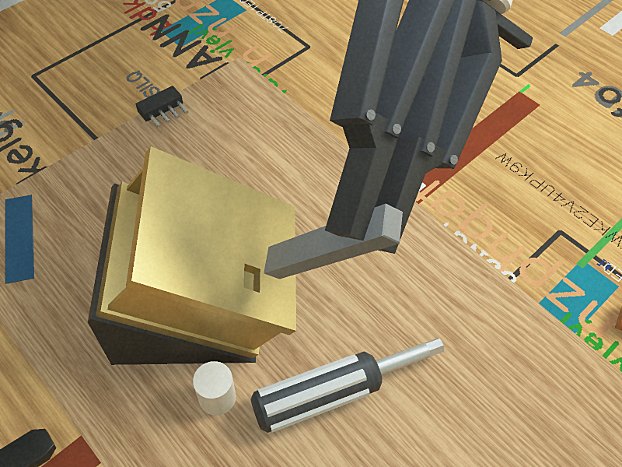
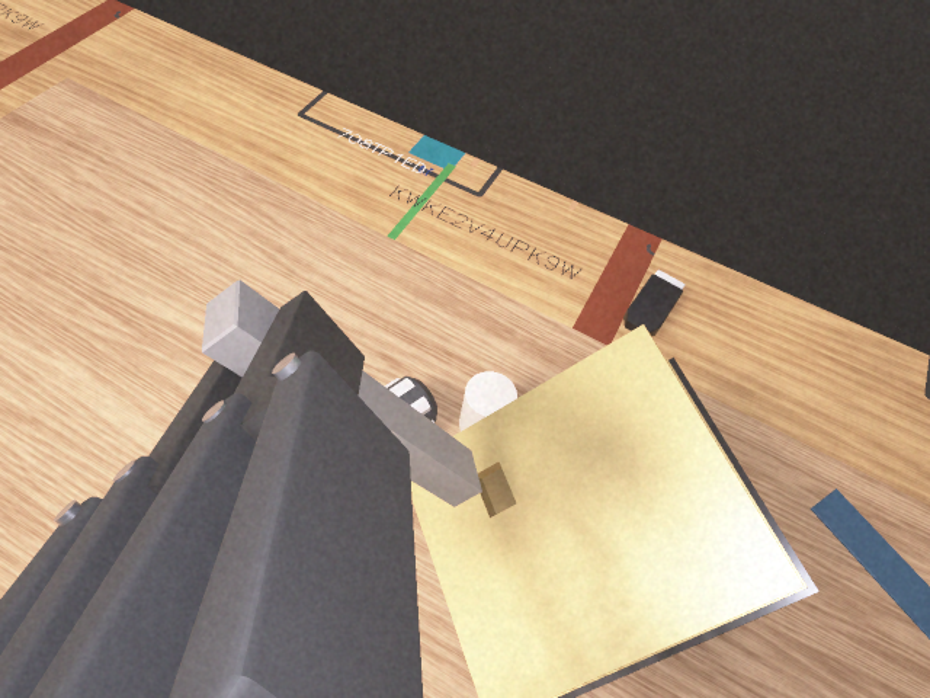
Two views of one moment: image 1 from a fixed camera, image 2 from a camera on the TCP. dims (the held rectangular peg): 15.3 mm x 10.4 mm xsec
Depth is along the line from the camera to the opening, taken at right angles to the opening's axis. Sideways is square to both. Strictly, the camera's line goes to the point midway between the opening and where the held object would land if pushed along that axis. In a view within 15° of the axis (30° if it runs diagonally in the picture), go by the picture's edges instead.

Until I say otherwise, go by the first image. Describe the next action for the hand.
Swing the held rectangular peg's tail end 11° toward the top of the picture and 11° further from the camera, pivoting on its tip. Shift the held rectangular peg 0.7 mm toward the top of the picture. Then slide it straight in.

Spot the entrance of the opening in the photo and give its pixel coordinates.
(252, 278)

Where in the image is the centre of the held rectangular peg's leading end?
(273, 263)

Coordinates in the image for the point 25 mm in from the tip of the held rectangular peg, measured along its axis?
(300, 254)

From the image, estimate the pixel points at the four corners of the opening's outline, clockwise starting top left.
(244, 263), (260, 268), (259, 292), (243, 287)

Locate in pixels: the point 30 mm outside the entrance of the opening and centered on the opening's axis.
(282, 254)

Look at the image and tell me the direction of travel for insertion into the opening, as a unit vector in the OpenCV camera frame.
[-0.60, 0.46, 0.66]

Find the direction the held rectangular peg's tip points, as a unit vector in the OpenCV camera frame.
[-0.59, 0.22, 0.78]

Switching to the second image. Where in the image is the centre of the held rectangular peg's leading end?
(464, 479)

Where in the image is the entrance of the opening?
(494, 489)

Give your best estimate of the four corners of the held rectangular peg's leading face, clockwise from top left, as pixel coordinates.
(448, 467), (471, 453), (481, 491), (456, 505)

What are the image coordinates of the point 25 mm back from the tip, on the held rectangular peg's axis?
(415, 446)

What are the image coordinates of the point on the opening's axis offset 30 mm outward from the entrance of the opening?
(451, 476)

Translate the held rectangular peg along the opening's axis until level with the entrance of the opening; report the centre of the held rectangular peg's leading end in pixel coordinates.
(492, 488)

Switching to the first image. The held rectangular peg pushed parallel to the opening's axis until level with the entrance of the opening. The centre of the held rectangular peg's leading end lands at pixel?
(252, 279)

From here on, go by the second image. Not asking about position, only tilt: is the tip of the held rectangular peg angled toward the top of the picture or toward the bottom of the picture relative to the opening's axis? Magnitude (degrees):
11° down

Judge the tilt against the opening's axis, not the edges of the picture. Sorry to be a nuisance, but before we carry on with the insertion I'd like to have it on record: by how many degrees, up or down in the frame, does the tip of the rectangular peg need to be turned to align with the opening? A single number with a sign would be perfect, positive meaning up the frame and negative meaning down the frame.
+11°

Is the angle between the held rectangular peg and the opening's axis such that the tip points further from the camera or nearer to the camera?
nearer

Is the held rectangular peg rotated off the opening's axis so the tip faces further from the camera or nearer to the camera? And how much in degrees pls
11° nearer
